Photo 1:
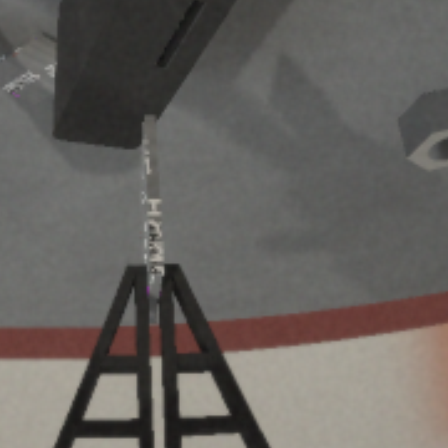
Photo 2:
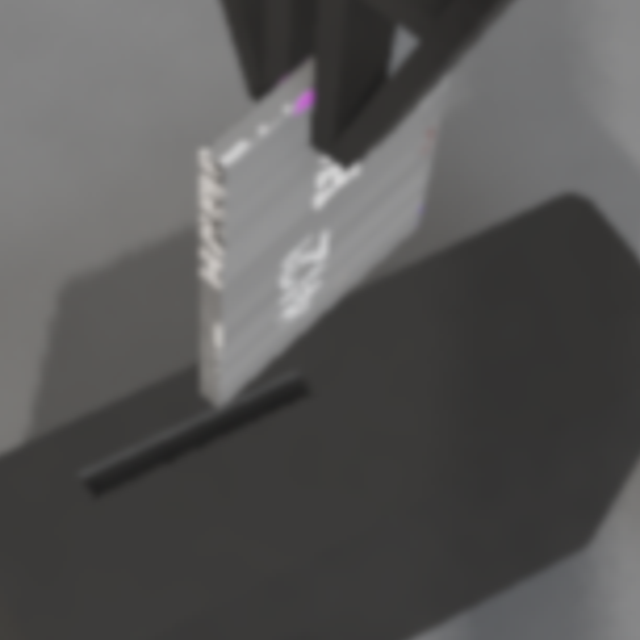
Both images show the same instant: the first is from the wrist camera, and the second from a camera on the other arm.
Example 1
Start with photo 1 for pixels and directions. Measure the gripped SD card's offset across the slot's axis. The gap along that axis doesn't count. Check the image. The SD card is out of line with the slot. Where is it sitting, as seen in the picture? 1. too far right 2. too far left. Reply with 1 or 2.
2
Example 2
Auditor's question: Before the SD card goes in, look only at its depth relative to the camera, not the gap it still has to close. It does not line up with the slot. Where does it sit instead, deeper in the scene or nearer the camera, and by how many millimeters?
Deeper in the scene, 2.7 mm
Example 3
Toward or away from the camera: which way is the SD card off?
Away from the camera
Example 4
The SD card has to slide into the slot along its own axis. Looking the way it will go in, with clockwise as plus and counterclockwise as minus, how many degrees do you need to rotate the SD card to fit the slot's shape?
+16°
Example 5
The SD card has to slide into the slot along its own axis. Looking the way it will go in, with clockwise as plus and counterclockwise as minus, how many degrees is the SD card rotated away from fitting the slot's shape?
-16°
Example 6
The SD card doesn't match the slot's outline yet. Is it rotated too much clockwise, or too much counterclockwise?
It's rotated too much counterclockwise.
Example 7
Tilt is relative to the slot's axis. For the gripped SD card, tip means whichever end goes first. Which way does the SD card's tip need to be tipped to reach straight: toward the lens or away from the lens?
Toward the lens, by 5°.
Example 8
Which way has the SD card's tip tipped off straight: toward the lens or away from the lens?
Away from the lens, by 5°.
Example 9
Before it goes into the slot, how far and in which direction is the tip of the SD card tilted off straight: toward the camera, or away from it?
5° away from the camera
